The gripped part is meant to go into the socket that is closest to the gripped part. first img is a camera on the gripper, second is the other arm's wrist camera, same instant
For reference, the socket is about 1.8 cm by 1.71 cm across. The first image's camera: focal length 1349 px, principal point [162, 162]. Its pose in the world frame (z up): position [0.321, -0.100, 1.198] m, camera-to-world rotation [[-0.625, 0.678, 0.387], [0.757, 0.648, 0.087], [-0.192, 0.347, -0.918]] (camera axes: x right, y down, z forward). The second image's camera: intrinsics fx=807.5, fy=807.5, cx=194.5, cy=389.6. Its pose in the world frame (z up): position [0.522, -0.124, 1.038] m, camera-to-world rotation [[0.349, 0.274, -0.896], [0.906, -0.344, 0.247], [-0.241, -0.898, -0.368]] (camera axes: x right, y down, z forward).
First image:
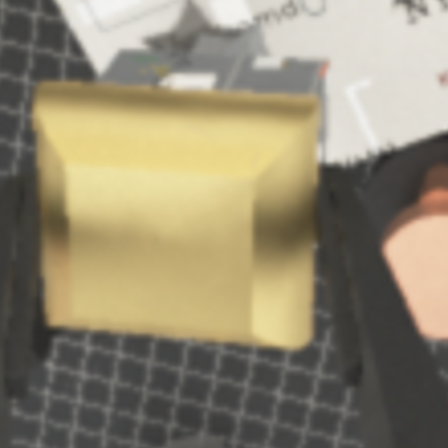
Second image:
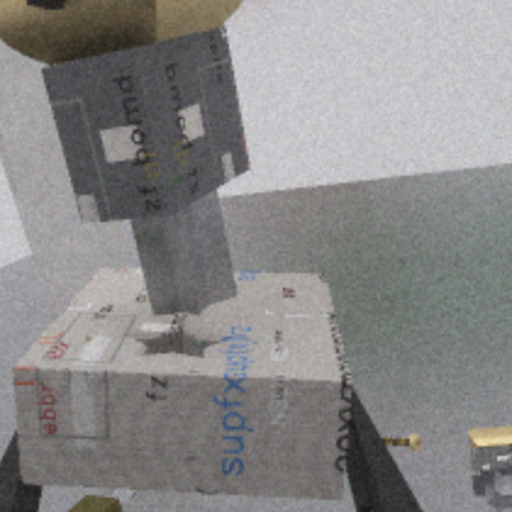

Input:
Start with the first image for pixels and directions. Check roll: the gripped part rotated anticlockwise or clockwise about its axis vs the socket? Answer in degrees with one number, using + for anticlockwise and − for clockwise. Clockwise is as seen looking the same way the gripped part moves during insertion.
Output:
-24
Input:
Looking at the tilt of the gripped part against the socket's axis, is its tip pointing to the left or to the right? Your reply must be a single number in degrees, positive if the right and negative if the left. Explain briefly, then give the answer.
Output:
Tip at [244, 65]
50 mm back along its center line: [183, 199]
If it were straight, that would be at [242, 258]
The difference has a component of 61.6 px to the left
At about 8.1 px/mm, that's 61.6 / 8.1 = 7.6 mm
Its back end leans asin(7.6 / 50) = 9° that way, so its tip points to the right
Answer: 9
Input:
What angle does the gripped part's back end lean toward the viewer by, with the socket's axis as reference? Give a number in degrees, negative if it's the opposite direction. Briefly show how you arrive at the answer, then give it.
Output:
If it were straight, the gripped part would be seen about 29° from end-on
It's seen about 21° from end-on
Its back end leans 29 - 21 = 8° toward the viewer, so its tip points away from the viewer
Answer: 8
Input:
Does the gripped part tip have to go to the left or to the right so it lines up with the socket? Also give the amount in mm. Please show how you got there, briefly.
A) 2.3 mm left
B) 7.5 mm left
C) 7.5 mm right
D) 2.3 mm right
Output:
Tip at [244, 65], socket at [197, 53]
Gap along the axis ≈ 5.3 mm
Pushed straight in, it lands at [244, 49]
Its miss has a component of 46.9 px to the right
Scale that way ≈ 6.28 px/mm
Offset = 46.9 / 6.28 = 7.5 mm
Answer: B
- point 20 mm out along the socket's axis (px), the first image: [192, 118]
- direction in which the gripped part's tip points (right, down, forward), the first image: [0.20, -0.39, 0.90]
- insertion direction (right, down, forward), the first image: [0.06, -0.54, 0.84]
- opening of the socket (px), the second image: [176, 341]
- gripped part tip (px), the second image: [194, 302]
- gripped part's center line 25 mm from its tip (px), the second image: [164, 166]
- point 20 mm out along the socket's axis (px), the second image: [177, 229]
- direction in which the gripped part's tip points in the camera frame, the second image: [0.20, 0.89, 0.40]
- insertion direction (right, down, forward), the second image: [-0.01, 0.93, 0.37]
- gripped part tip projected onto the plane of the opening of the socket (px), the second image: [193, 330]
